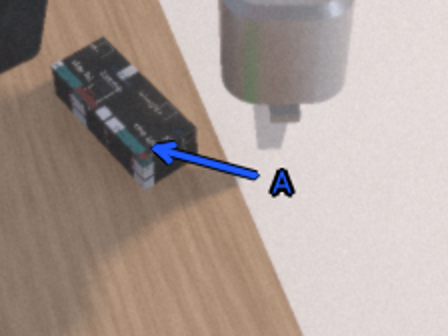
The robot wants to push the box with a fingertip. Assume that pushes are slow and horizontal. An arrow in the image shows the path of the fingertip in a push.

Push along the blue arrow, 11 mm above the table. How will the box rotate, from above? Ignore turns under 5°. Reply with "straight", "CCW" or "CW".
CW
